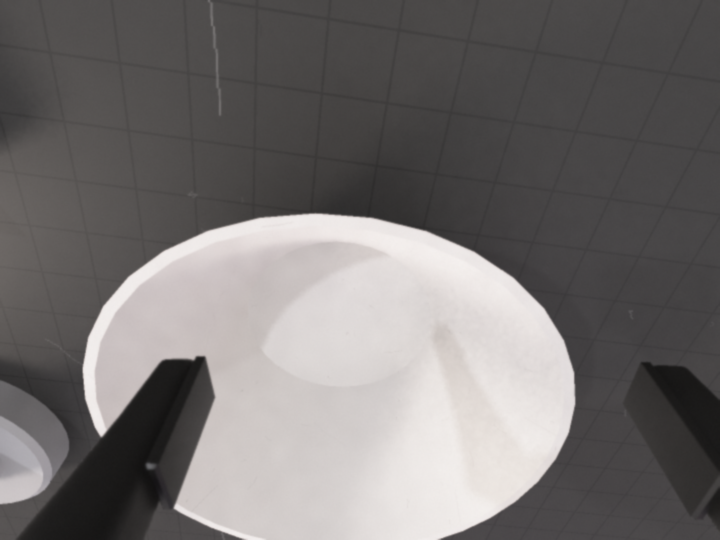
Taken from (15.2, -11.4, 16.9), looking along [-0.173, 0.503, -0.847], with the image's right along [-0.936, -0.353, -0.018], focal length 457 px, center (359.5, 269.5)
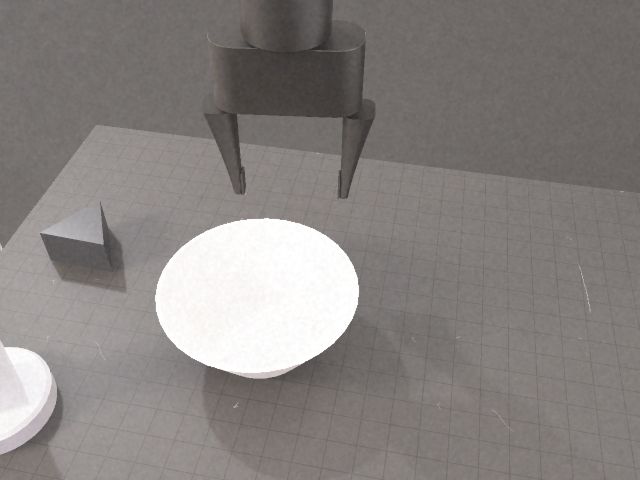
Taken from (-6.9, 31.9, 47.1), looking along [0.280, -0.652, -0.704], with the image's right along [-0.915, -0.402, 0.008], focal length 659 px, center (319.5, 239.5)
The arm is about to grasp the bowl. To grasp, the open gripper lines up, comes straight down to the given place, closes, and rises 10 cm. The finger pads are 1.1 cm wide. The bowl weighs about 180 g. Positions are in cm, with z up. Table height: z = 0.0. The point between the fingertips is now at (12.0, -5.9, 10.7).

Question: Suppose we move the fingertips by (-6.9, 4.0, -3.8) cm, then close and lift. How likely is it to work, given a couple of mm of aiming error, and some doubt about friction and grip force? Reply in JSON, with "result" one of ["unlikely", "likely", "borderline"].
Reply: {"result": "unlikely"}
